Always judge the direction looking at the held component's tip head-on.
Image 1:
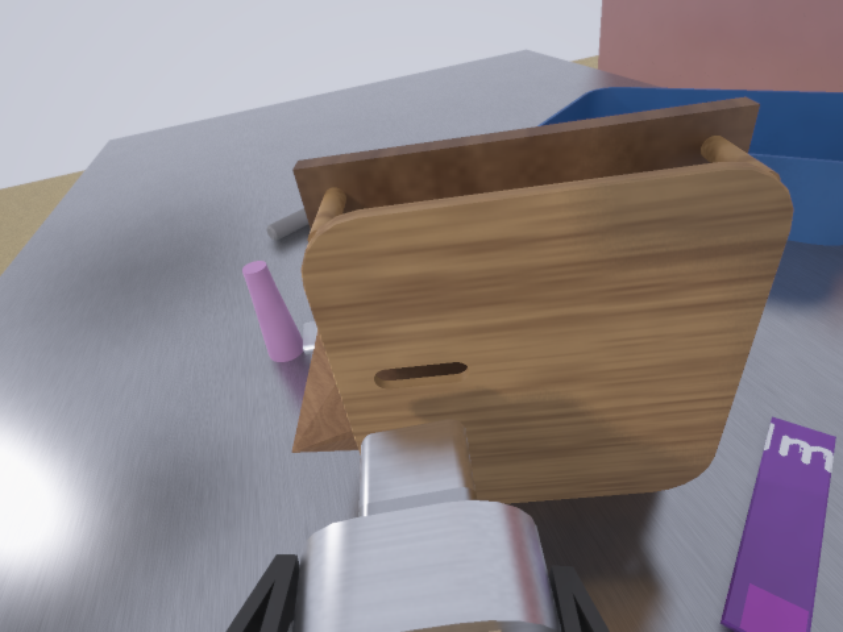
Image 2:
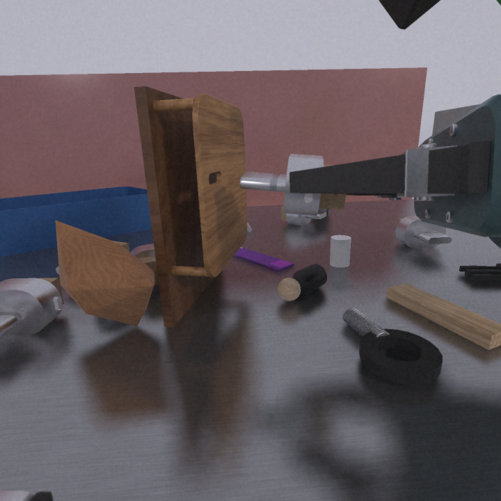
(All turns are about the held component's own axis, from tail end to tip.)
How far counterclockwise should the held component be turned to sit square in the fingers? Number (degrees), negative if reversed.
13
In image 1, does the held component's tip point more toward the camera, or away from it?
away
